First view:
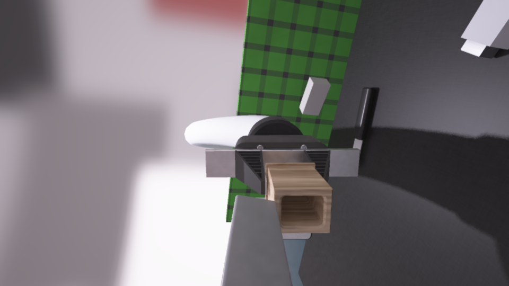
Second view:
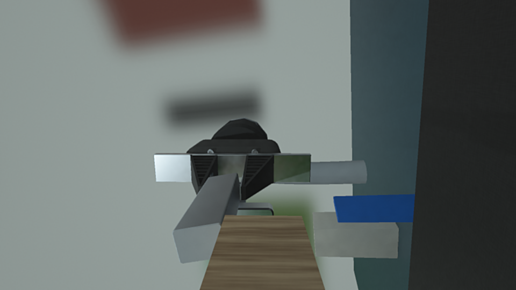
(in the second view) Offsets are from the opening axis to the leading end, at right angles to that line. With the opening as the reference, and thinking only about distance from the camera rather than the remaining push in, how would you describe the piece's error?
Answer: Further from the camera than the target
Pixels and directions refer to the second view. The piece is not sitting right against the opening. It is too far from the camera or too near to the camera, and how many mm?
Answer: Too far from the camera, by 5.8 mm.
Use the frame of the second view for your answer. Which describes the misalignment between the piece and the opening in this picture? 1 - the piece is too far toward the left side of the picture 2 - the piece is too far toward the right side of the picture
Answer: 1
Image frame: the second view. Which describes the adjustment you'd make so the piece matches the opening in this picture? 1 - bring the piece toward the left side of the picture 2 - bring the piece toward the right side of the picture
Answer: 2
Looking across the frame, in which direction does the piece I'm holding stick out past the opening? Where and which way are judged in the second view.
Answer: To the left.
